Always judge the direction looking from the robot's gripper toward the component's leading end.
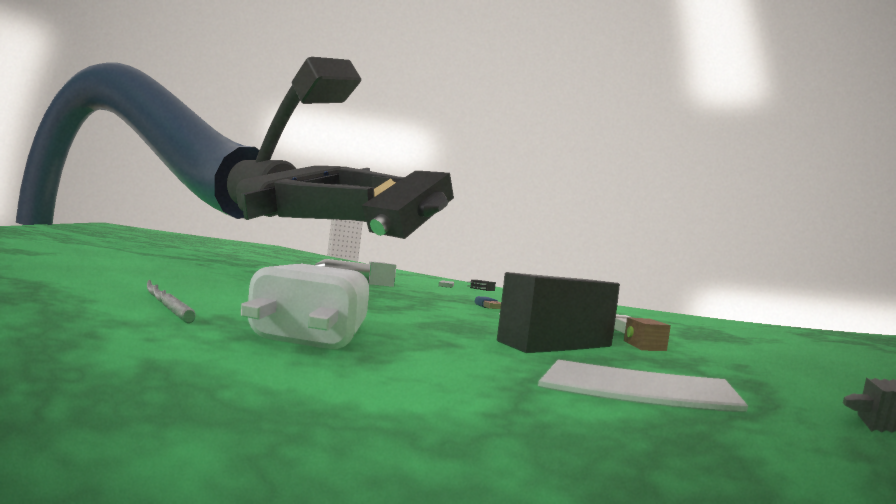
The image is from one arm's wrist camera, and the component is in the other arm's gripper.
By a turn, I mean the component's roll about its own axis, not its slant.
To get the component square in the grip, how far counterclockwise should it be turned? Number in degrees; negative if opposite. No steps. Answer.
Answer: 14.7
